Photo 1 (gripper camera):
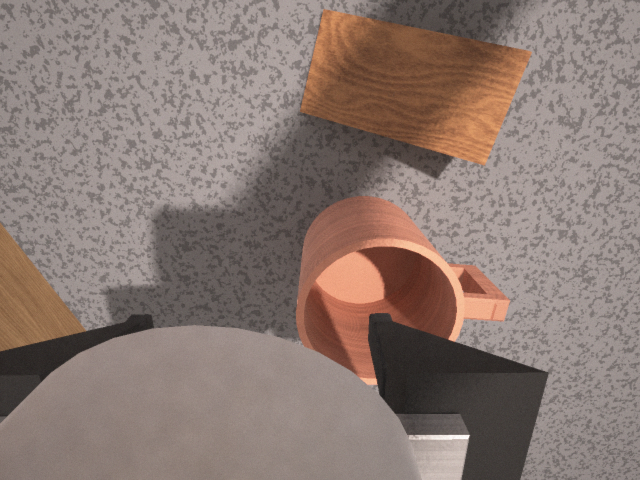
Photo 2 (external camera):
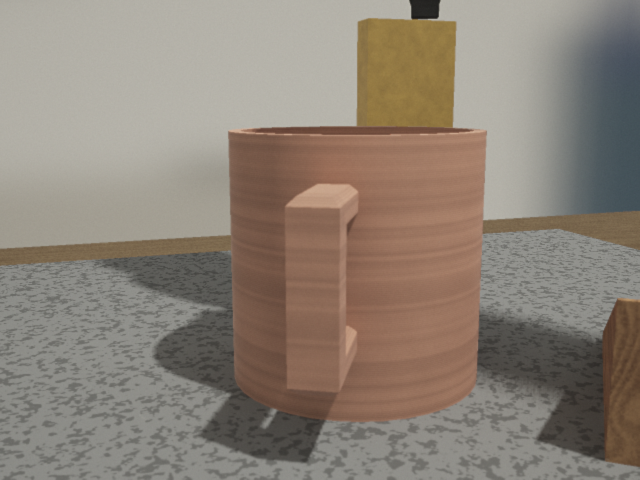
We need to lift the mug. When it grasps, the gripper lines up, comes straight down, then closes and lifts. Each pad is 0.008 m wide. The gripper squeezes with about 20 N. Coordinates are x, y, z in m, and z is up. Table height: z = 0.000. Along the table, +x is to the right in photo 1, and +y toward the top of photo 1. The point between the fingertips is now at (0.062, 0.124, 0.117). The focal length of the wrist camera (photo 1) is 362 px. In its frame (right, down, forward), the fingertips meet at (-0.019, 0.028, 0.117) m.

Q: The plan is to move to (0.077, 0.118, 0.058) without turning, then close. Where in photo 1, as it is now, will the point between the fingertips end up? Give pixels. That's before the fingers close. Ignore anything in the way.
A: (311, 267)

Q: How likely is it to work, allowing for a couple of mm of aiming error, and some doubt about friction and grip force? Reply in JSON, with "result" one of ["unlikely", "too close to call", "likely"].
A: {"result": "likely"}

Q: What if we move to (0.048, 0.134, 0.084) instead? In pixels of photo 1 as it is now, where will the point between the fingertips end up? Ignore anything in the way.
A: (237, 259)

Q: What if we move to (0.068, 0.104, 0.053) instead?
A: (293, 287)

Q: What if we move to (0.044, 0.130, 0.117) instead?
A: (203, 310)

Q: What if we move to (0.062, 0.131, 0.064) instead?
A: (277, 246)
